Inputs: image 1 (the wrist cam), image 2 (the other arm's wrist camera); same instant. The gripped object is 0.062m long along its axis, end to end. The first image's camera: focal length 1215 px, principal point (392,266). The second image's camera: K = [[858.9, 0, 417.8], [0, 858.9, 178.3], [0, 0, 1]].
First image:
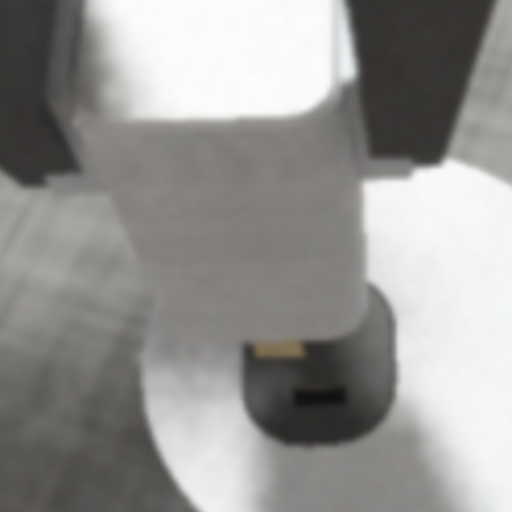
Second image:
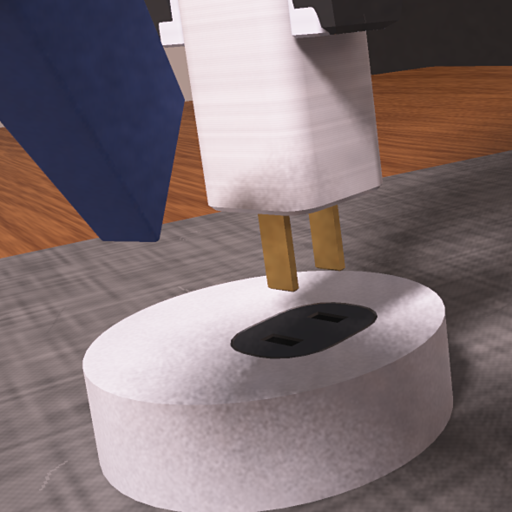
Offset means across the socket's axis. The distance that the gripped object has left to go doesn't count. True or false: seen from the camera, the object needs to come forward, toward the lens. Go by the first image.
True

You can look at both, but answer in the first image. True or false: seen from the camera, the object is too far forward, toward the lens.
False

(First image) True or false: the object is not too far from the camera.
False

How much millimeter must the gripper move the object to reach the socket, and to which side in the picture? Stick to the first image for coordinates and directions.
4 mm to the right

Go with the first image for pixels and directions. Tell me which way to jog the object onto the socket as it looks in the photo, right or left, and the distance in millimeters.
Right, 4 millimeters
